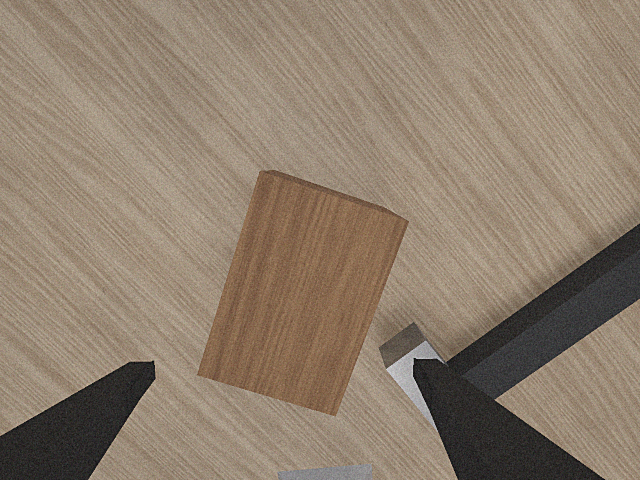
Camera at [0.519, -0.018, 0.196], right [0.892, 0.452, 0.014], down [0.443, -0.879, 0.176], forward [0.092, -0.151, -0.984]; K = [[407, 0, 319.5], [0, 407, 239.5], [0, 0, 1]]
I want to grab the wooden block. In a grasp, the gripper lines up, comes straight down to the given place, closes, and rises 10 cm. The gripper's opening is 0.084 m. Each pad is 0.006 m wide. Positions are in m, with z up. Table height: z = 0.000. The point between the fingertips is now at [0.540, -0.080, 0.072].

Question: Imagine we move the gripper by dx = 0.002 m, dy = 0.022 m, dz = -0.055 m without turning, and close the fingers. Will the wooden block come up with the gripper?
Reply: Yes.

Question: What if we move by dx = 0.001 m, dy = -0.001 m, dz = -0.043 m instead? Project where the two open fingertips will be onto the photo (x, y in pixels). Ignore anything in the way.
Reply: [194, 323] and [390, 321]

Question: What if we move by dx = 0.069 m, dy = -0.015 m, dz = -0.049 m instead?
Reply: [321, 406] and [501, 404]

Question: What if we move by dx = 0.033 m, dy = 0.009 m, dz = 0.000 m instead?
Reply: [260, 388] and [514, 385]

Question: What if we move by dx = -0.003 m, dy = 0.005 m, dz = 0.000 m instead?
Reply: [154, 353] and [413, 350]

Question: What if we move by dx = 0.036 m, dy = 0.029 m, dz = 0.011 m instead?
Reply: [293, 357] and [574, 354]

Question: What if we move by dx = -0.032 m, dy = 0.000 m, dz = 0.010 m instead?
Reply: [40, 341] and [327, 338]

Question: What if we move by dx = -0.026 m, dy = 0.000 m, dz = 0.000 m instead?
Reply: [79, 335] and [342, 333]
